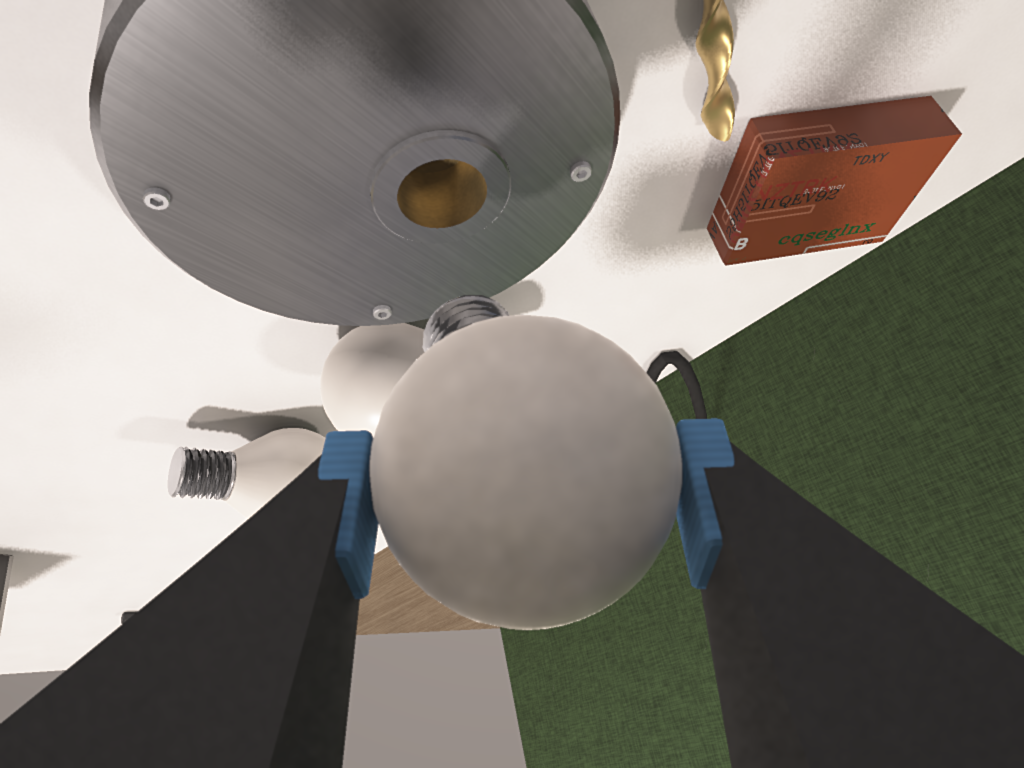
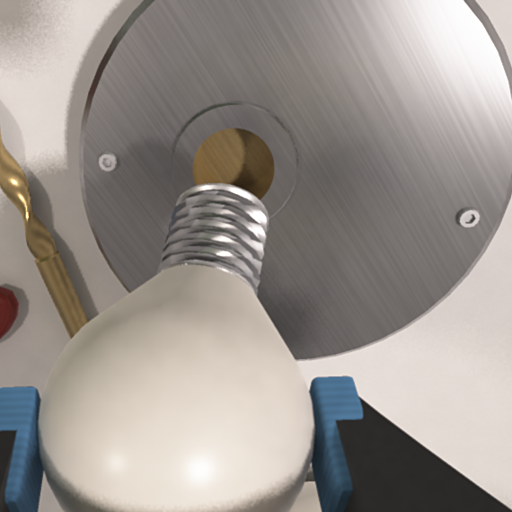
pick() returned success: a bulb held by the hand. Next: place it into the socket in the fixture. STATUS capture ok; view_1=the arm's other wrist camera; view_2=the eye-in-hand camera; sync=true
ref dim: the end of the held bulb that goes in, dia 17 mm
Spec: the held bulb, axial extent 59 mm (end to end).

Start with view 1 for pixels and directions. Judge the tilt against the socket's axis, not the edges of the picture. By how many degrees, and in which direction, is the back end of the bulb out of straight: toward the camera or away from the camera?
29°, toward the camera
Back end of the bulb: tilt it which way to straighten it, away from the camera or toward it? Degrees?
Away from the camera, 29°
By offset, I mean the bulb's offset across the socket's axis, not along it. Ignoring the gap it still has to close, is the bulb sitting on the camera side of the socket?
No
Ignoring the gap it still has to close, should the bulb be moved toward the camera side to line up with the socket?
Yes
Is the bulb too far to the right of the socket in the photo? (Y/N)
N
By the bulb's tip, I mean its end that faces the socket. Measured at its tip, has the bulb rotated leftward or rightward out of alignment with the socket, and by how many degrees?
Leftward, 5°
